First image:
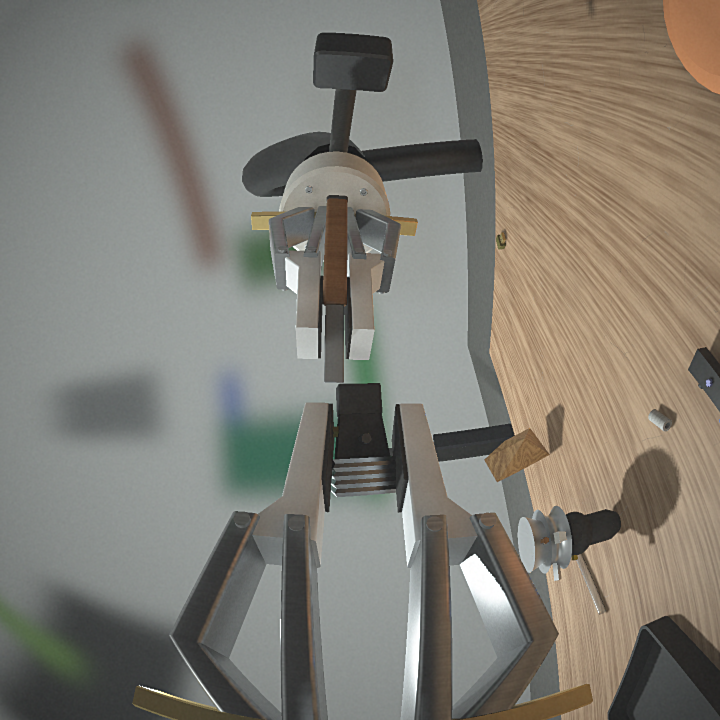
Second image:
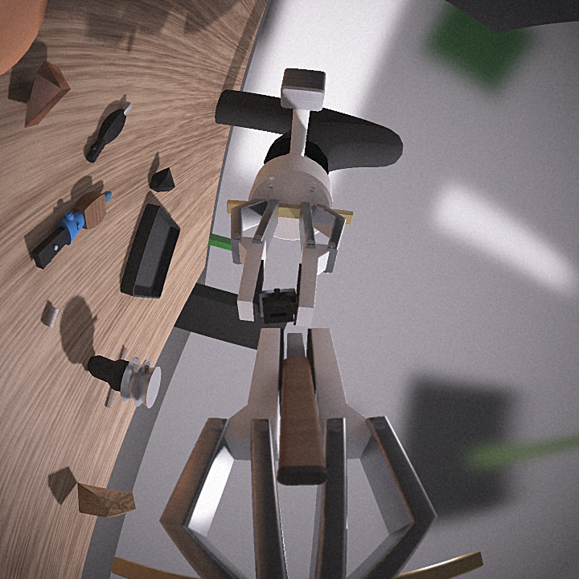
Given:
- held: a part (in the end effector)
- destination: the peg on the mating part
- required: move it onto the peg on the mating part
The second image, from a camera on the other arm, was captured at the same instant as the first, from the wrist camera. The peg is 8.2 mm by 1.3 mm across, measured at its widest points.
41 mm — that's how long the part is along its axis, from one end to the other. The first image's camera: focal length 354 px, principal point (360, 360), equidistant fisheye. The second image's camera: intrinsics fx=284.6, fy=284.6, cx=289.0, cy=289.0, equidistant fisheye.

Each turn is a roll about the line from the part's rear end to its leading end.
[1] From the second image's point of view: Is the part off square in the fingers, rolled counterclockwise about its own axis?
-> yes

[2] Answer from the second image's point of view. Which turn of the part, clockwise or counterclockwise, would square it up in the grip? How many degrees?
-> clockwise, 10°

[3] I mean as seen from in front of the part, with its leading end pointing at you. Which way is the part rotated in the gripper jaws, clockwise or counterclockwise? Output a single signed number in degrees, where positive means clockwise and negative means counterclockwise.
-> -10
